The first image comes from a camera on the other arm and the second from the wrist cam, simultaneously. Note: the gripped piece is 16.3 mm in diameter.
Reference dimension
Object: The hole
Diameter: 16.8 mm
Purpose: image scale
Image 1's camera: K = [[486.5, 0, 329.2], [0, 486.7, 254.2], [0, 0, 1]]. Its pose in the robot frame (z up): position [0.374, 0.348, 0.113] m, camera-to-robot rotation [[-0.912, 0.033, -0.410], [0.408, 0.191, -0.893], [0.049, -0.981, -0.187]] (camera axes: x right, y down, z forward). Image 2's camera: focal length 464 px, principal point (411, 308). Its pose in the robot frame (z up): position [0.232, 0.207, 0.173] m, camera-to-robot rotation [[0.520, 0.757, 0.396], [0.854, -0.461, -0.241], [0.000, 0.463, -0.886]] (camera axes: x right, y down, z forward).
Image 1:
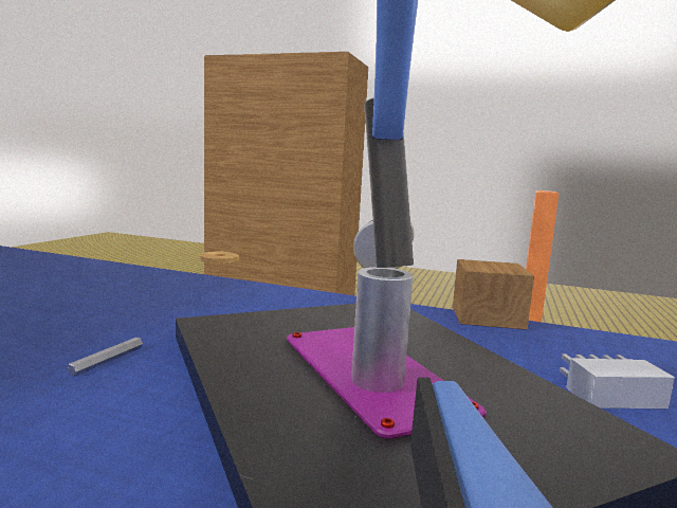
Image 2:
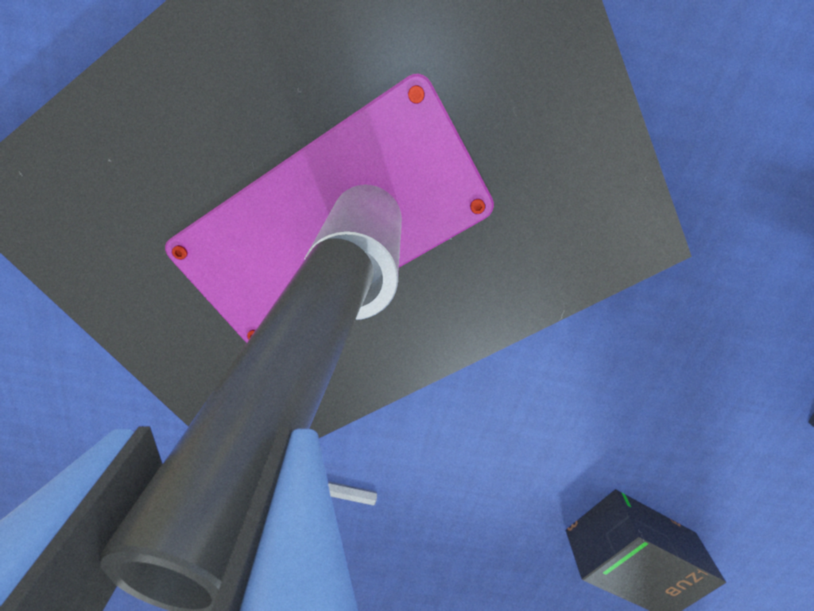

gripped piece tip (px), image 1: (395, 266)
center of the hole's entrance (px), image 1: (385, 272)
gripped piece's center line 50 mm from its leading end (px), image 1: (386, 152)
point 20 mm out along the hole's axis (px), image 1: (388, 227)
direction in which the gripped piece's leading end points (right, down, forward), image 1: [0.08, 1.00, 0.01]
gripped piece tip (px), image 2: (340, 268)
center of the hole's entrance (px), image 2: (349, 278)
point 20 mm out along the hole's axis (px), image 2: (338, 316)
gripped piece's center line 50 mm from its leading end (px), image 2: (249, 433)
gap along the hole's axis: 3.0 mm
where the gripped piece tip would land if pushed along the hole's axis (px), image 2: (342, 263)
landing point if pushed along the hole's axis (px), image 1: (394, 272)
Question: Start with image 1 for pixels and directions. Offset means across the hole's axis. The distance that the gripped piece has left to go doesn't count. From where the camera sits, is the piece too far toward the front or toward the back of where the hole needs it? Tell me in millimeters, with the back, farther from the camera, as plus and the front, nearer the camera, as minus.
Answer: +1.7 mm
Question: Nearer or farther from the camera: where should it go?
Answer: nearer
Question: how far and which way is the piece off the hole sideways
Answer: 4.0 mm right
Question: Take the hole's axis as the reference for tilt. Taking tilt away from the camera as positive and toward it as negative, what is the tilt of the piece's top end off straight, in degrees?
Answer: +9.3°
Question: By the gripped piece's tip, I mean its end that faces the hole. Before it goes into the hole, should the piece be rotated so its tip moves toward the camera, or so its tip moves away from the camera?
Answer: It should be rotated so its tip moves away from the camera.
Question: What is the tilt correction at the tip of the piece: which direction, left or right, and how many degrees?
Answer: Left, 8.5°
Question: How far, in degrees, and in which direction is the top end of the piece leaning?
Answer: 8.5° to the left
